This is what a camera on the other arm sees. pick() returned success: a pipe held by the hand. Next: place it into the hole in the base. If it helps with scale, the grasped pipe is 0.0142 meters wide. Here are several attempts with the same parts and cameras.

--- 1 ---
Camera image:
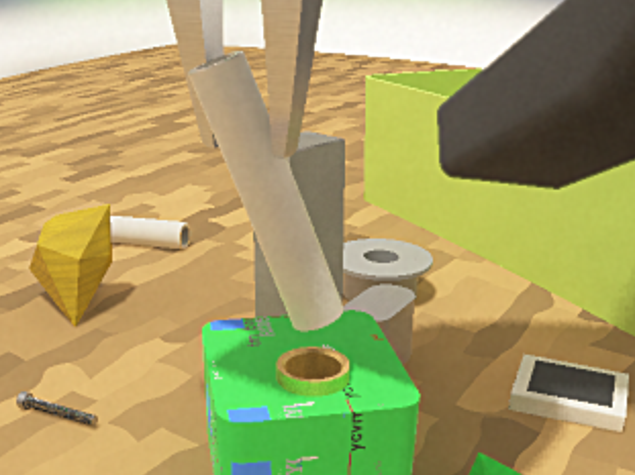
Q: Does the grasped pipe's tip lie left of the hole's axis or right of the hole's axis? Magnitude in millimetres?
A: 1.1 mm right
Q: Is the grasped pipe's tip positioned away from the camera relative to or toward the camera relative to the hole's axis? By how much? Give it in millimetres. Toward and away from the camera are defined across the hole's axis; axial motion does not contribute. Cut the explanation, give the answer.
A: 2.2 mm away
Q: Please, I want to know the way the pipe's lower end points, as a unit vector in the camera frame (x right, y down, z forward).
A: [0.38, 0.83, 0.41]

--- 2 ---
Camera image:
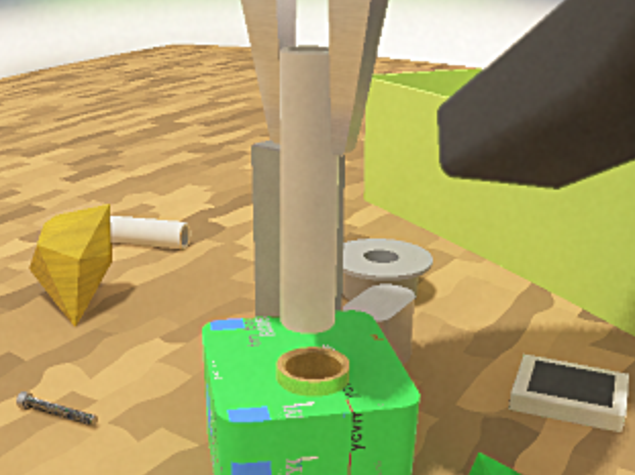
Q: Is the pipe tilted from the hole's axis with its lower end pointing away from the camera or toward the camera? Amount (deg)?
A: 2° away
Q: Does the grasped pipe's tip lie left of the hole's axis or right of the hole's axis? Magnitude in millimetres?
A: 1.6 mm left
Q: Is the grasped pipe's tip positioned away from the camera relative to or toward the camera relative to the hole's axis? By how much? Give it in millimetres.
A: 2.7 mm away
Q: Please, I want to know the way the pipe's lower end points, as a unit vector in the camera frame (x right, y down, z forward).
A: [0.03, 0.87, 0.49]

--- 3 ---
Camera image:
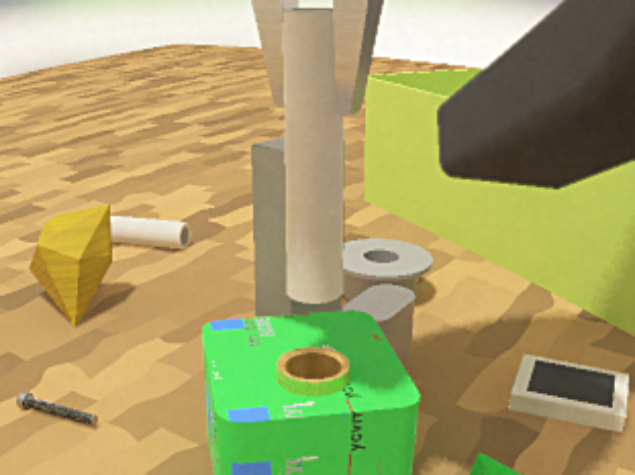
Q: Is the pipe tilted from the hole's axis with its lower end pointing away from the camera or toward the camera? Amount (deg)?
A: 0°
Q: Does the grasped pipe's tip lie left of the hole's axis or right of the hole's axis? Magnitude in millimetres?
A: 0.0 mm
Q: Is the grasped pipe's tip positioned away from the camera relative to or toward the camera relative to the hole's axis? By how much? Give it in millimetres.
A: 0.0 mm
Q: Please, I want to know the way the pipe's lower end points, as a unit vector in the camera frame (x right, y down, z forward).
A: [0.04, 0.89, 0.46]

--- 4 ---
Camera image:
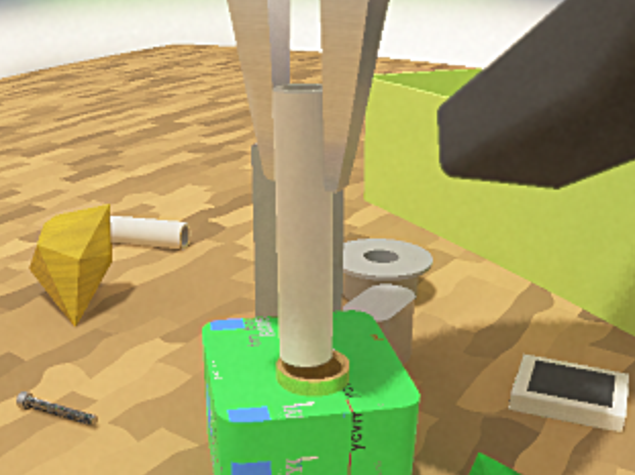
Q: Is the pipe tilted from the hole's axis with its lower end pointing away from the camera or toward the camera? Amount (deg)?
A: 0°
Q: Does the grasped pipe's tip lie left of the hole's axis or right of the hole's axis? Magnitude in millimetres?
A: 2.0 mm left
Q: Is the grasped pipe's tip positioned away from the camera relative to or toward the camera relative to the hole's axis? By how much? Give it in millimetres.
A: 1.9 mm away
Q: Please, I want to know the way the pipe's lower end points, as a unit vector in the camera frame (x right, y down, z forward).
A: [0.05, 0.89, 0.45]

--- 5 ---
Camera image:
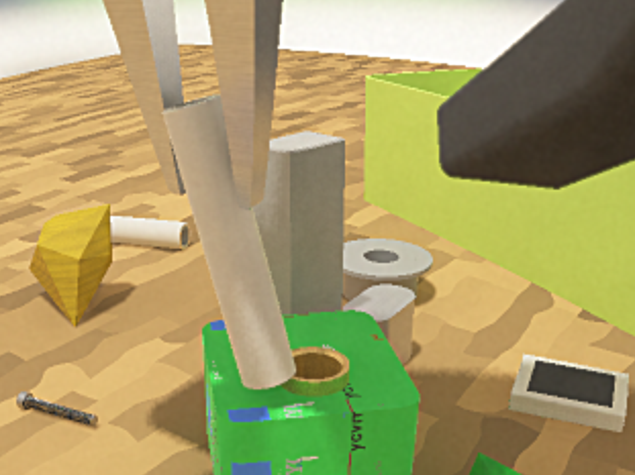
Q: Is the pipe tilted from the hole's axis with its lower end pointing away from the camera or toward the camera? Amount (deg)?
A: 4° toward
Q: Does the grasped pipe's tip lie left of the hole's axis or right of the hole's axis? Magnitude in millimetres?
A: 11.6 mm left
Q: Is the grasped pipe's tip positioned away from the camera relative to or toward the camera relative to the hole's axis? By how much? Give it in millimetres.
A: 10.5 mm toward
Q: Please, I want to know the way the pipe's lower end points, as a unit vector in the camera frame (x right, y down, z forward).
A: [0.27, 0.89, 0.37]

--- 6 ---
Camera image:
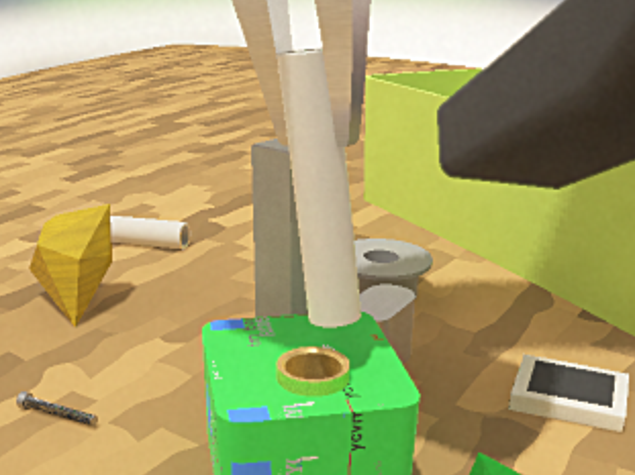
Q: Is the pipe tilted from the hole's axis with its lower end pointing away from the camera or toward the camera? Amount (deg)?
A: 4° toward
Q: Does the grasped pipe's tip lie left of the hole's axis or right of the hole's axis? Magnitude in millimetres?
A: 5.6 mm right
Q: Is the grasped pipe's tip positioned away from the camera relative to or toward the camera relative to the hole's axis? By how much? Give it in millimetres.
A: 7.9 mm away
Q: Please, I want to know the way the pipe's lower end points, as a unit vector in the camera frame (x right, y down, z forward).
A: [0.14, 0.91, 0.39]

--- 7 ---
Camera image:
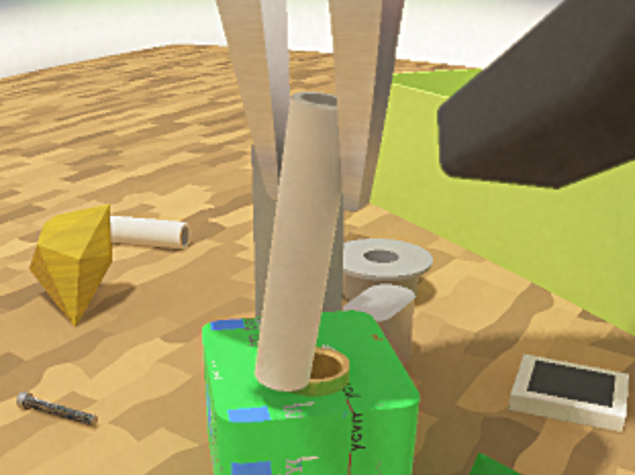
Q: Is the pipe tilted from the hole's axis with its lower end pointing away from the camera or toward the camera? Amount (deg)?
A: 3° away
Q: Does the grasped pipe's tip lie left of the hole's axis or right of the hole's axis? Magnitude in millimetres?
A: 8.1 mm left
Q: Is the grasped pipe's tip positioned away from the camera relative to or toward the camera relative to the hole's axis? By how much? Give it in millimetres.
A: 11.4 mm toward
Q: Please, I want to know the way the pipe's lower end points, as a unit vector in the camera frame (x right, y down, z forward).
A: [-0.09, 0.85, 0.52]

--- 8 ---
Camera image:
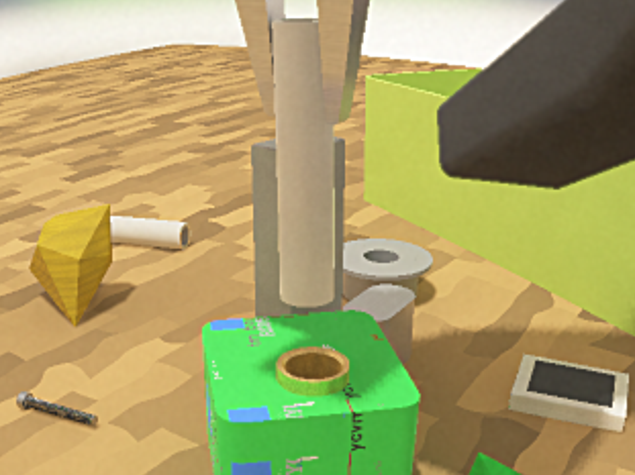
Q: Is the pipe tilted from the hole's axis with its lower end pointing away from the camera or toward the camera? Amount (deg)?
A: 0°
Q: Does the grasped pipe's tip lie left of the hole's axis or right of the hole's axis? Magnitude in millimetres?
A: 1.8 mm left
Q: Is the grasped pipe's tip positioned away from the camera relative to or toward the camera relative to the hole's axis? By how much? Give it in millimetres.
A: 3.8 mm away
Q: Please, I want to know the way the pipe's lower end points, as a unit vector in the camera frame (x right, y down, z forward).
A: [0.05, 0.89, 0.45]
